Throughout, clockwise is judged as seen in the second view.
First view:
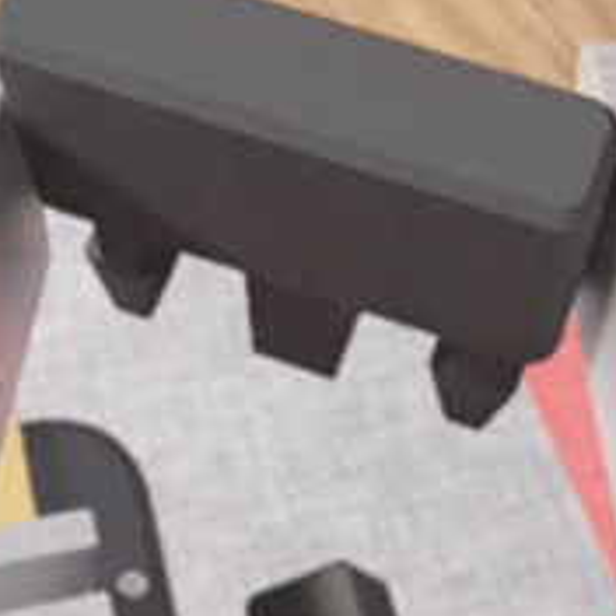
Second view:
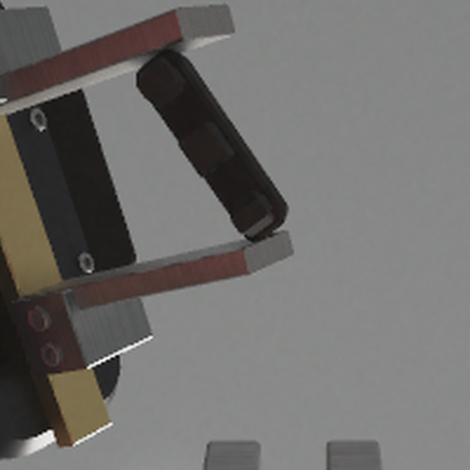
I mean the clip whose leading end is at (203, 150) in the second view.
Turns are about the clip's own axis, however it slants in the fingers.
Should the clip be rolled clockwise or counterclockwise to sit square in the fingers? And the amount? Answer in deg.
Clockwise, 20°

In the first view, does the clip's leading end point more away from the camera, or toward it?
Away
